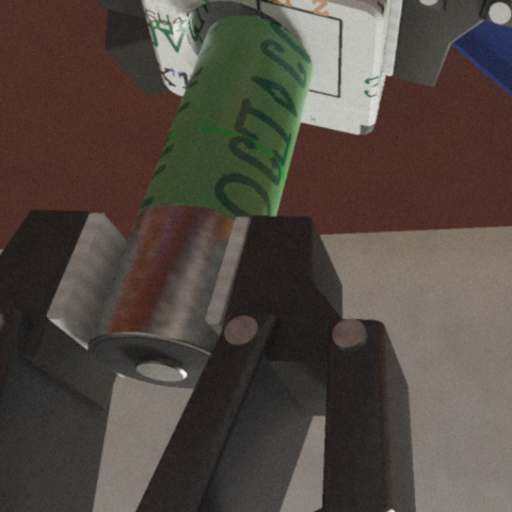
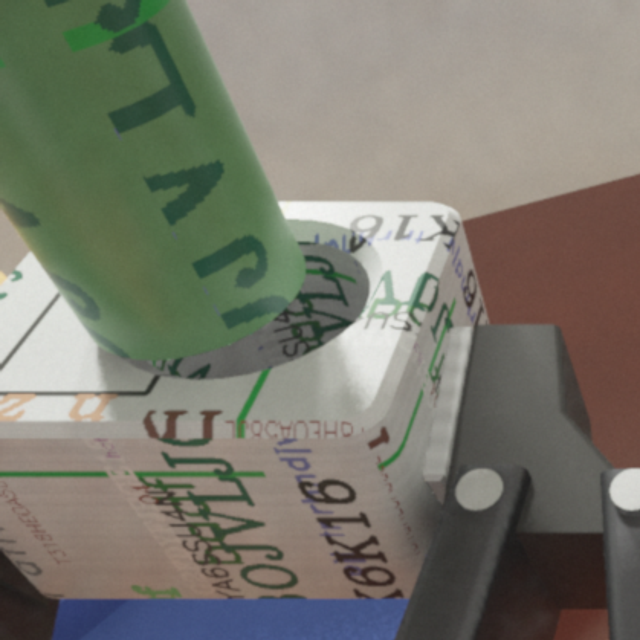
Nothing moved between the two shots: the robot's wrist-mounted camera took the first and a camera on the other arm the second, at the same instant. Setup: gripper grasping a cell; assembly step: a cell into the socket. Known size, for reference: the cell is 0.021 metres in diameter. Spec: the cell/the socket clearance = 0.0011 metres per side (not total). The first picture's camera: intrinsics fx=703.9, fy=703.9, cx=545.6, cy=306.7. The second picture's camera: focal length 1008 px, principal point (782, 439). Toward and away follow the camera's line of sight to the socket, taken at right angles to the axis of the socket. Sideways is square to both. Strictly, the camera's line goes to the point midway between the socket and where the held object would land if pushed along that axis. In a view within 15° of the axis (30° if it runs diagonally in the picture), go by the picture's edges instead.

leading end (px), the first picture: (260, 57)
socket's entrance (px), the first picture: (243, 55)
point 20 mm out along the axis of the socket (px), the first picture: (216, 126)
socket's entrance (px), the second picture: (249, 292)
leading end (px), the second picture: (200, 293)
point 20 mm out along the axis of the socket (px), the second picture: (164, 114)
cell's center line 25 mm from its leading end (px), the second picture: (66, 58)
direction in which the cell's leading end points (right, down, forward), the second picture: [0.03, 0.68, 0.73]
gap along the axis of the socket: 1.2 mm
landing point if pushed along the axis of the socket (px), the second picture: (205, 302)
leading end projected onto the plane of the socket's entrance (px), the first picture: (262, 53)
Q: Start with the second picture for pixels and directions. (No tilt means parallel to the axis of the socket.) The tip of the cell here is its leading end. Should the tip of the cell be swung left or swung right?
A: It should be swung left.
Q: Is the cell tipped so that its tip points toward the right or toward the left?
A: Its tip points toward the right.
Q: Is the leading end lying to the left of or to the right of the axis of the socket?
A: left
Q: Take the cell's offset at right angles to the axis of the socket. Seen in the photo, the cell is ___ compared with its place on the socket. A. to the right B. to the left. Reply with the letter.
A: B
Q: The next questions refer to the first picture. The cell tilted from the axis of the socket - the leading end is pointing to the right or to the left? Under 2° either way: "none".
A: none
